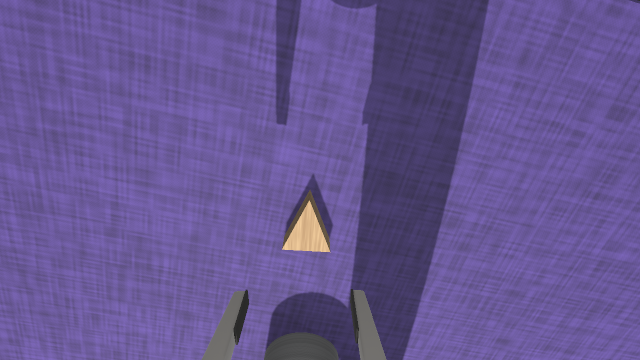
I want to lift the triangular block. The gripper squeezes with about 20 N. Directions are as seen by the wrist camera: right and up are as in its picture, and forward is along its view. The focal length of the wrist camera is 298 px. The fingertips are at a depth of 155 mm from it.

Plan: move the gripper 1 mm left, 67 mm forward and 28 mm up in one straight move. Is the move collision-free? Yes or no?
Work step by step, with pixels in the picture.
Path of the gripper's tip: (299, 296) to (304, 223)
Height above the table: 98 mm to 26 mm
Nothing is in the way.
Answer: Yes
